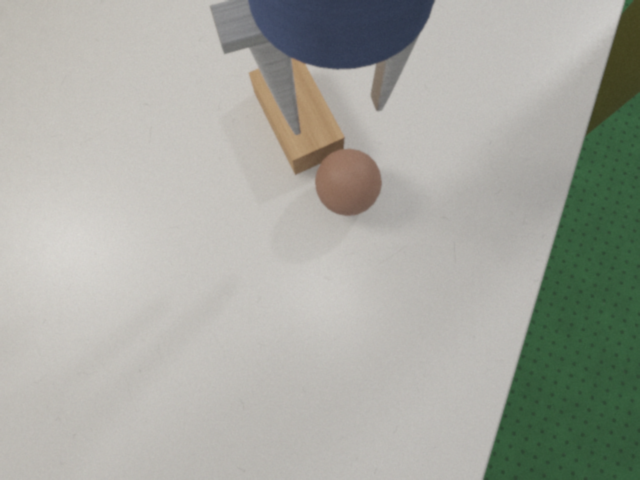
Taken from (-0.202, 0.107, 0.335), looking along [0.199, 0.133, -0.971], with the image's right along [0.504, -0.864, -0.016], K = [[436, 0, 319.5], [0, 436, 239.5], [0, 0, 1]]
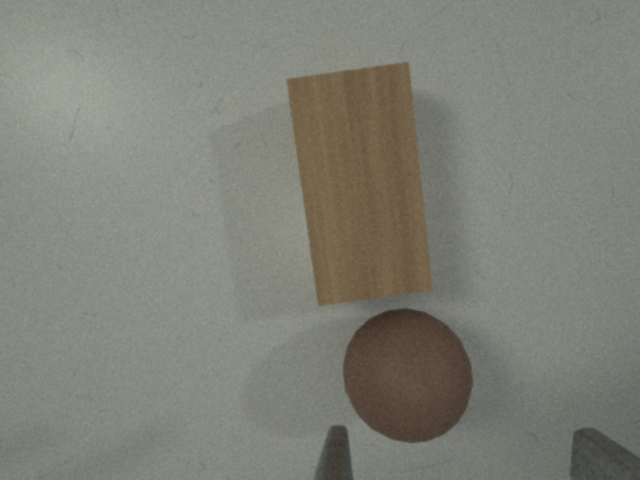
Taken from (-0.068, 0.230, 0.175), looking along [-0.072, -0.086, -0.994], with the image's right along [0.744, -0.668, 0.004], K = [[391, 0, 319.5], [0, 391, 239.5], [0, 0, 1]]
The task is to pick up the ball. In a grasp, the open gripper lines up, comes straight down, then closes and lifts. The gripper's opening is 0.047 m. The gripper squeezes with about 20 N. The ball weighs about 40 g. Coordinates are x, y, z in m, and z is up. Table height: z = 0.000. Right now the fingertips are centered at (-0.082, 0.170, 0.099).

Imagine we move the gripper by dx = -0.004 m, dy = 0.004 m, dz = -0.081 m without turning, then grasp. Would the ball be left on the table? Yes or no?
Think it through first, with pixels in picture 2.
Open fingertips: (318, 323) and (432, 324)
Their height above the table: 0.019 m
Way in: a finger hits the ball at (451, 360).
Answer: Yes

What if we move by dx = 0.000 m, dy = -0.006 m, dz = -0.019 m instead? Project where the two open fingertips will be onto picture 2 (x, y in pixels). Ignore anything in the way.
(355, 420) and (538, 421)

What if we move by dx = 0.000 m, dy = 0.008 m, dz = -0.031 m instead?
(320, 362) and (484, 364)
